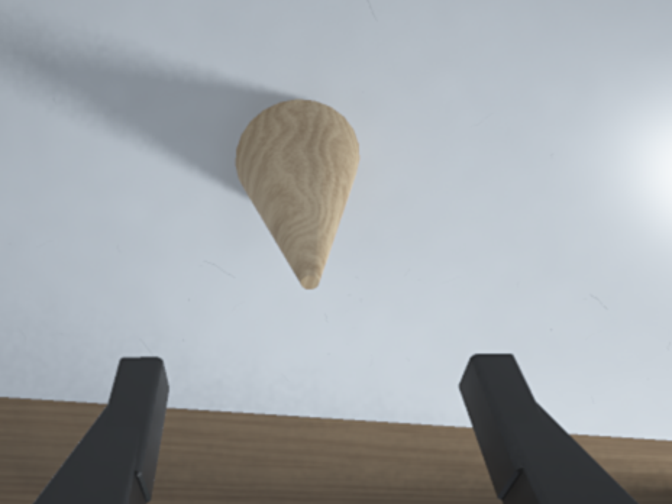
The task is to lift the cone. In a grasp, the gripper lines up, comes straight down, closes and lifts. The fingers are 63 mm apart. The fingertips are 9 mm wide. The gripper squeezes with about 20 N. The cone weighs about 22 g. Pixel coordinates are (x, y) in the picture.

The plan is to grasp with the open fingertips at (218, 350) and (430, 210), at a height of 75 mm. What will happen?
The fingers miss it, and close on air.
